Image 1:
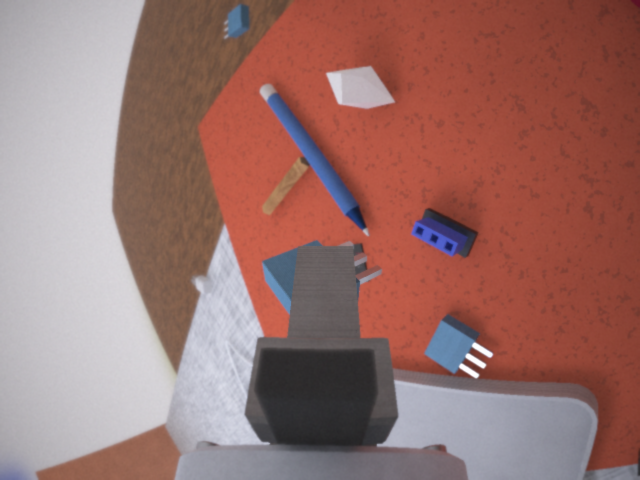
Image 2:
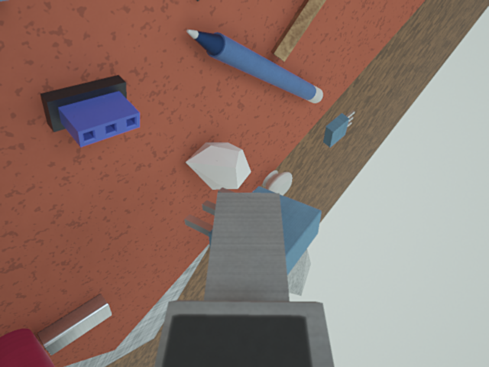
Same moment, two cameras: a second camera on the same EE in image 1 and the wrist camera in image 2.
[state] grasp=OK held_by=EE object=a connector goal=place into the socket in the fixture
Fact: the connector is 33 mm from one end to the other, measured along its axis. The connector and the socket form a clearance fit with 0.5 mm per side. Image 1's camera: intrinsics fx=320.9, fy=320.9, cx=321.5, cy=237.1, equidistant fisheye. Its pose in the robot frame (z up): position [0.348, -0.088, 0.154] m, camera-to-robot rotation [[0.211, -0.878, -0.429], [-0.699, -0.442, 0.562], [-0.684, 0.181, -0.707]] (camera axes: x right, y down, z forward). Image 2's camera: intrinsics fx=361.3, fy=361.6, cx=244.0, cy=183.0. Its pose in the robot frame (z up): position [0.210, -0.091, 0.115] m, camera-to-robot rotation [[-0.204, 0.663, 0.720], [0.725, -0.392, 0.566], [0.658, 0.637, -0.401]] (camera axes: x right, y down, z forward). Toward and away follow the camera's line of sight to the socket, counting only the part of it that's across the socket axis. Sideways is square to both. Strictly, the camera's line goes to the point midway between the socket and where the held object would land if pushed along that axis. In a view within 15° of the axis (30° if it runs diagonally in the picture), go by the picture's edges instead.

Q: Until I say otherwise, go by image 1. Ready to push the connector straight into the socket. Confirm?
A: No. Swing the connector's back end 2° up in the image and 21° towards the camera, pivoting on its leading end. Move the connector 4.1 mm down in the image and 5.1 mm towards the camera. Then slide it straight in.
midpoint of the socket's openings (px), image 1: [433, 238]
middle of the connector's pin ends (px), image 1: [364, 256]
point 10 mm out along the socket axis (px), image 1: [424, 242]
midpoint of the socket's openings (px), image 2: [111, 129]
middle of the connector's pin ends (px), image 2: [204, 205]
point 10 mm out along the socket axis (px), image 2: [125, 146]
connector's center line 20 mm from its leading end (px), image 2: [258, 229]
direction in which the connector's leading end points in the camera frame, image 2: [-0.83, -0.33, 0.46]
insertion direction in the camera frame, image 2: [-0.66, -0.64, 0.40]
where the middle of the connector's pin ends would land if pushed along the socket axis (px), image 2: [127, 121]
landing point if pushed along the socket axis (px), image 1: [421, 234]
